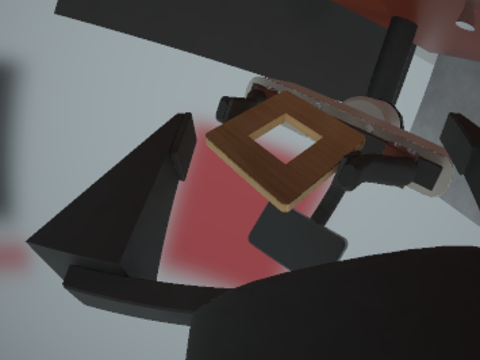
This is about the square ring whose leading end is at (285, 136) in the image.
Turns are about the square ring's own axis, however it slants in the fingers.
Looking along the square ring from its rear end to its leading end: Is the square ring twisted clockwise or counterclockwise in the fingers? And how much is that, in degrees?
counterclockwise, 9 deg
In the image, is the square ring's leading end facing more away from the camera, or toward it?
toward
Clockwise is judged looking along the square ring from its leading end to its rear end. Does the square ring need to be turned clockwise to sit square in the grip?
no
